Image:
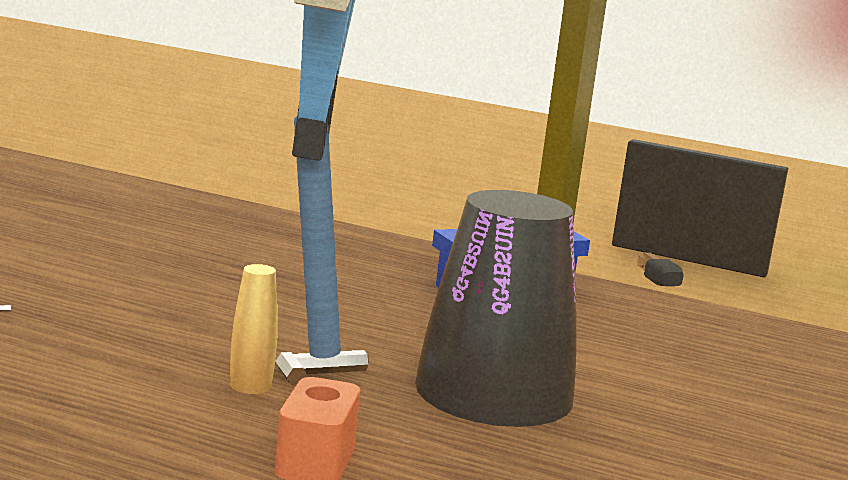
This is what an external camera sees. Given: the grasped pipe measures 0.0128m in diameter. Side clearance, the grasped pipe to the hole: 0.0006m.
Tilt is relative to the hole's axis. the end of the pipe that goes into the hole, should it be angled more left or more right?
left
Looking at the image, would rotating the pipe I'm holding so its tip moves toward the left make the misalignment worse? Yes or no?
No
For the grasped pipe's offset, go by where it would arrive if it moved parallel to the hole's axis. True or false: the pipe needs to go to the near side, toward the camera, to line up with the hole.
True
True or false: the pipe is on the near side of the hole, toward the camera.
False
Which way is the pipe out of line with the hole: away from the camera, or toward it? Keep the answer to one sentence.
It is out of line away from the camera.
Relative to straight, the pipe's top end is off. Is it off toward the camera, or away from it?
toward
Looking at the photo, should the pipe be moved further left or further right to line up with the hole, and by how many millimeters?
Further right, 0.7 mm
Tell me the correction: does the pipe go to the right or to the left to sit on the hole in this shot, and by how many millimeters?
To the right, 0.7 millimeters
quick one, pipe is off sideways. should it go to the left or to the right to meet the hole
to the right
